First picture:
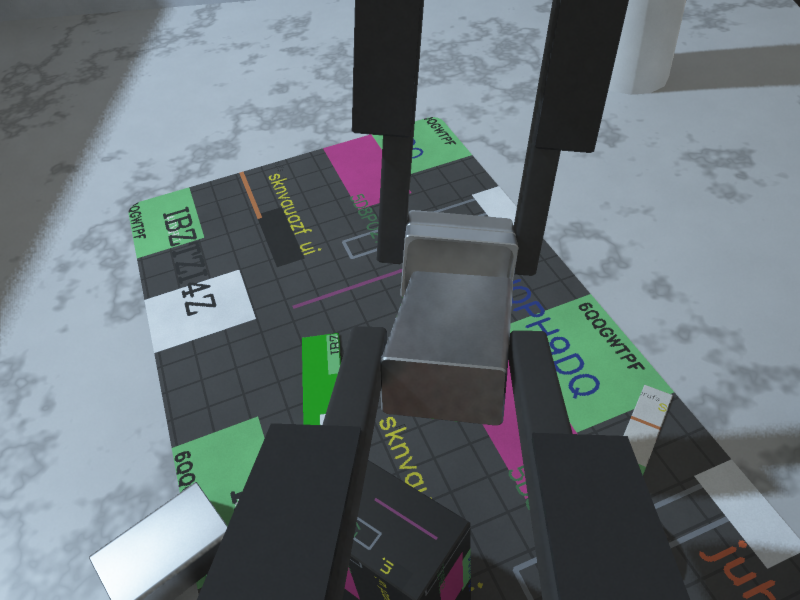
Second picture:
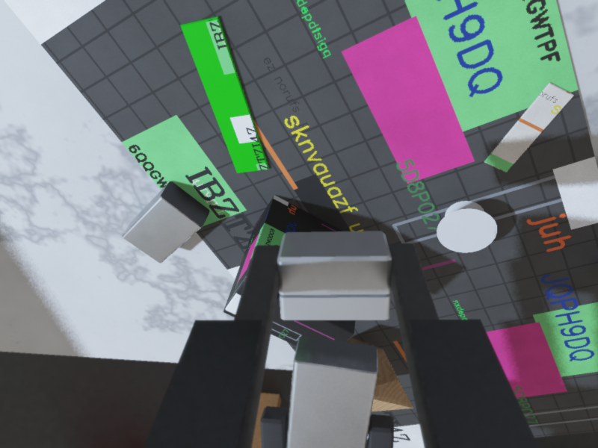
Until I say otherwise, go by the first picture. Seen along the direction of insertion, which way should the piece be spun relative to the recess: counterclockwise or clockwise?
It should be spun clockwise.

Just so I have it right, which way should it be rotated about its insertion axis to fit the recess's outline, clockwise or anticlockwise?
Clockwise

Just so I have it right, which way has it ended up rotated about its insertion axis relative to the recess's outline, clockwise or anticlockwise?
Anticlockwise

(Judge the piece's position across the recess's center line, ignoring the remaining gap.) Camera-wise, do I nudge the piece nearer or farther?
farther

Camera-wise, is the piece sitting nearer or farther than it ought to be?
nearer

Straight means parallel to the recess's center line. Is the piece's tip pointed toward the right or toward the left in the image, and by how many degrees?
Toward the right, 6°

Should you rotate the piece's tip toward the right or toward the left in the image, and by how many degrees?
Toward the left, 6°

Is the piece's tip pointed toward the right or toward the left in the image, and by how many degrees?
Toward the right, 6°

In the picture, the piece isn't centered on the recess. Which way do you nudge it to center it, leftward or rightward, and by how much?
Leftward, 0.7 mm

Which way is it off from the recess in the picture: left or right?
Right
